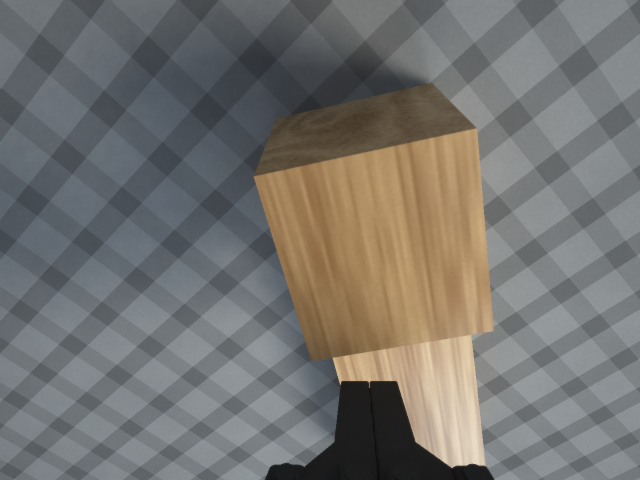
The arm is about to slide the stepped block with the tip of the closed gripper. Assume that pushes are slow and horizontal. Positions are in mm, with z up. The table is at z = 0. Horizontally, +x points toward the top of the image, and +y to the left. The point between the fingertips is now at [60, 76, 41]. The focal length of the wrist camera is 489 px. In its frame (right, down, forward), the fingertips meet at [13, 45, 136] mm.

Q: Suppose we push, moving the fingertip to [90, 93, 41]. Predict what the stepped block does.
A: It slides, and turns clockwise by about 15° (seen from above).

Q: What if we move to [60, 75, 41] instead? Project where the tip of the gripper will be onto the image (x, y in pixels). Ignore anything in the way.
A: [372, 402]

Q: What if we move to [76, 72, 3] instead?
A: [376, 281]

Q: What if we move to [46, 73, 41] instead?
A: [376, 437]

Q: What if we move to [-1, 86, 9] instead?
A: [329, 452]
